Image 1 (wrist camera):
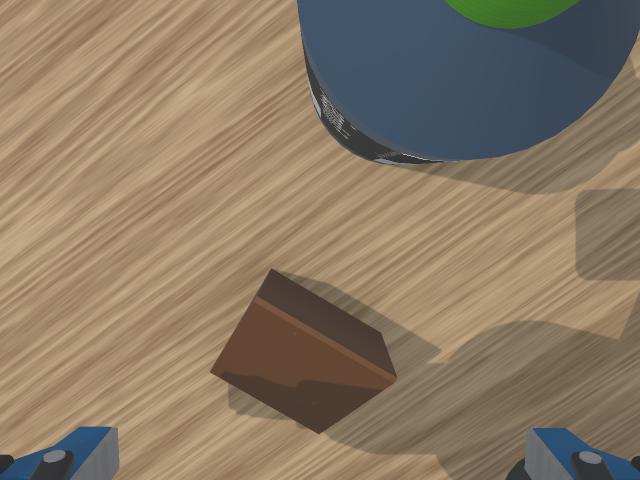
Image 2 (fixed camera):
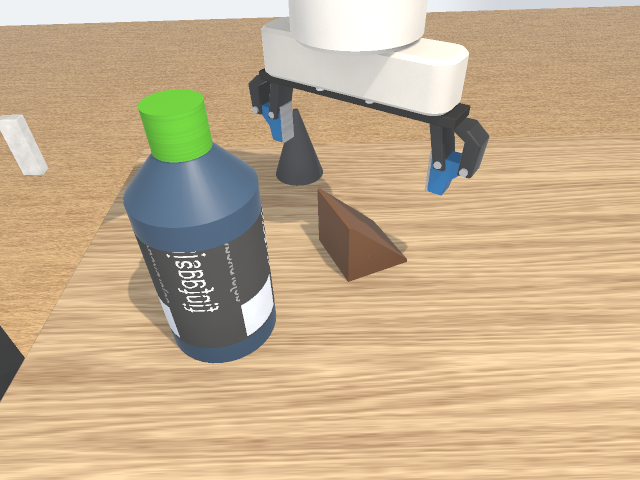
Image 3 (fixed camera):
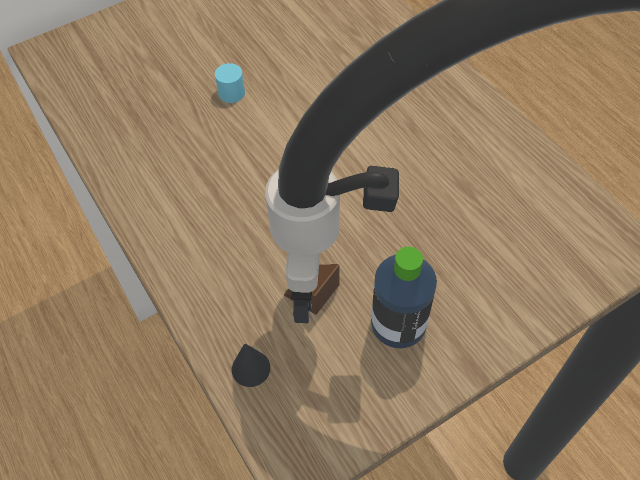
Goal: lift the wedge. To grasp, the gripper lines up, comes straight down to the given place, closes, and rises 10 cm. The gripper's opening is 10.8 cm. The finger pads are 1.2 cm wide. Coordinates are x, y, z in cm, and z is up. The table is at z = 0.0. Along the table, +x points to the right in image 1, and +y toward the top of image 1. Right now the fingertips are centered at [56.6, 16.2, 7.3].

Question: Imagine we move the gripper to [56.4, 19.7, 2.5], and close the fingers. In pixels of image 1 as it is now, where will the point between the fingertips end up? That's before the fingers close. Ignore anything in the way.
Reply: [317, 281]

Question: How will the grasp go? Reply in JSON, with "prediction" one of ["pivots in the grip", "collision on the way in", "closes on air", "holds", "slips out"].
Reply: {"prediction": "slips out"}
